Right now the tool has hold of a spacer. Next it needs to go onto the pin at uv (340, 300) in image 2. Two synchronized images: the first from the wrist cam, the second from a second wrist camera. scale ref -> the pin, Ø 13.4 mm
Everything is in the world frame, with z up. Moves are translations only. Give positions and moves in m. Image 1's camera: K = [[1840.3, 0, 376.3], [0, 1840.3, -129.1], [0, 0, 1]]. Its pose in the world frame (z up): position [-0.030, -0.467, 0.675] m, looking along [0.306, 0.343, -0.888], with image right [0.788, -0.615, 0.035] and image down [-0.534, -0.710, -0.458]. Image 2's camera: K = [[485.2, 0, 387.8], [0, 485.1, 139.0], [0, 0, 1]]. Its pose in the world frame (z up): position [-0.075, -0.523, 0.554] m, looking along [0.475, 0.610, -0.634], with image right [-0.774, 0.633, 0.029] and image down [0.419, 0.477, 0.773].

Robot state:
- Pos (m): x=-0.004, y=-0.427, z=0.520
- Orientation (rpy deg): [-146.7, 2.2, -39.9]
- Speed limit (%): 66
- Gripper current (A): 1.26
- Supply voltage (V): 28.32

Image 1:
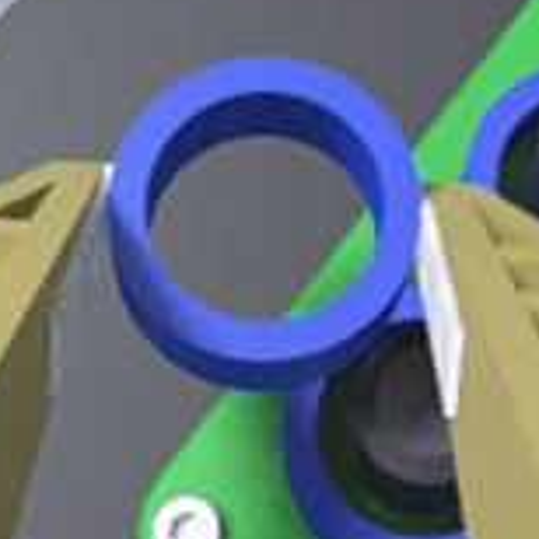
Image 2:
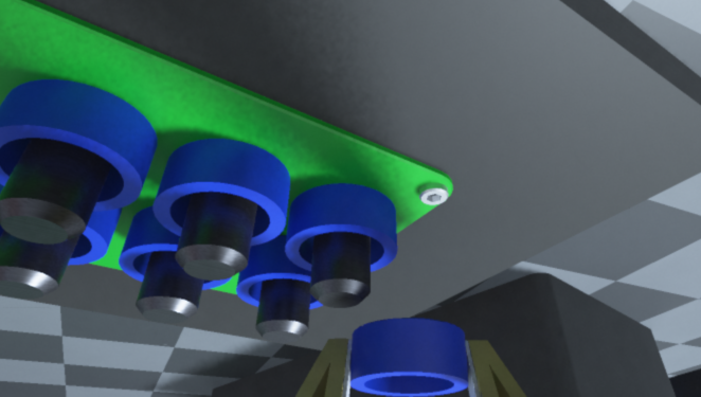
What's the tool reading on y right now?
-0.427 m
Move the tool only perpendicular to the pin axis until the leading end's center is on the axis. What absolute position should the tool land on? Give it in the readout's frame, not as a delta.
x=0.000, y=-0.446, z=0.520
